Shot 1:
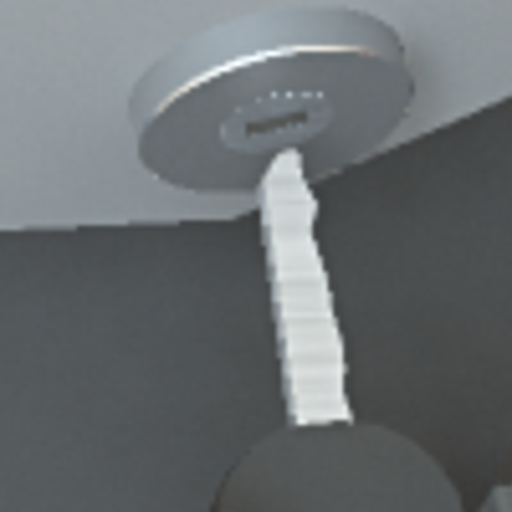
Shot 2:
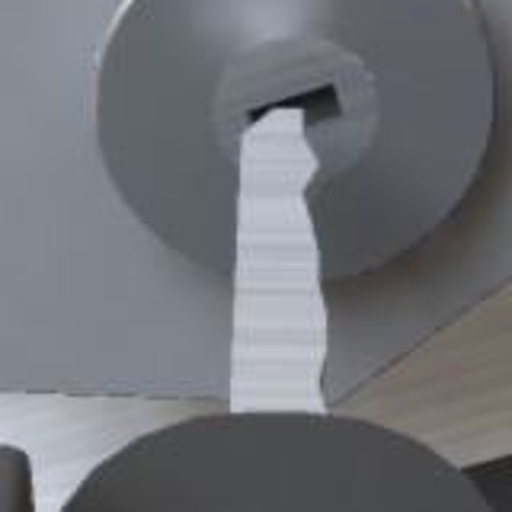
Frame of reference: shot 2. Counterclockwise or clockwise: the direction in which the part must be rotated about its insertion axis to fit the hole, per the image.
counterclockwise
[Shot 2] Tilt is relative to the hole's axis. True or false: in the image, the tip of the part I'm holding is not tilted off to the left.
True
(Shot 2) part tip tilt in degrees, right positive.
3.6
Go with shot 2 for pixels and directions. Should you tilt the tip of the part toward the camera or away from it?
away
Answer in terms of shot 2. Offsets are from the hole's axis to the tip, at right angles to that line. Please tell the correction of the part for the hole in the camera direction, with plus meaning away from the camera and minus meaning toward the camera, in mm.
+2.0 mm
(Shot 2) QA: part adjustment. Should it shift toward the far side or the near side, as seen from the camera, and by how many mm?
Far side, 2.0 mm
